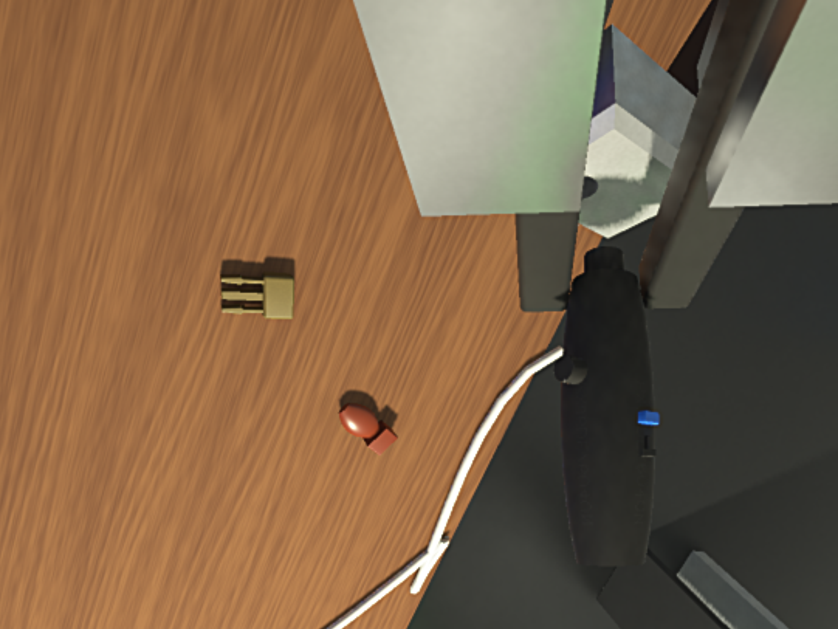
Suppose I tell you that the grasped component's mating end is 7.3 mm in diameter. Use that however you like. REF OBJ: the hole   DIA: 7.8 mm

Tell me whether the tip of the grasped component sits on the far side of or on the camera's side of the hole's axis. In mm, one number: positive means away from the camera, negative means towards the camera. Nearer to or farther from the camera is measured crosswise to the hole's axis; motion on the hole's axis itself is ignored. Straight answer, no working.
4
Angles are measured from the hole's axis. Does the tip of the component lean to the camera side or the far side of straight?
It leans to the camera side, by 4°.
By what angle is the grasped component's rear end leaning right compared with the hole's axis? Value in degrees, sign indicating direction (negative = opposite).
-1
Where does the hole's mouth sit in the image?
(576, 187)
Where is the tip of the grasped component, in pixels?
(603, 254)
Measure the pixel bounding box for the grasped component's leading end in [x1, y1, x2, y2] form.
[584, 245, 623, 261]
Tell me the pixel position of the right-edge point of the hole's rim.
(598, 185)
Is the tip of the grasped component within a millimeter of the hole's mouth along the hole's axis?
No
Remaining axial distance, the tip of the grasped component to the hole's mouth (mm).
11 mm
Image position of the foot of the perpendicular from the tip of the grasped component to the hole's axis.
(578, 245)
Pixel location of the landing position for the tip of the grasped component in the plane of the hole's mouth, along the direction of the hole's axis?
(601, 198)
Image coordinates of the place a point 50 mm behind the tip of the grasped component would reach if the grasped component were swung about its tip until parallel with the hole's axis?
(615, 526)
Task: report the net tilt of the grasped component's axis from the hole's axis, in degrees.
4 degrees
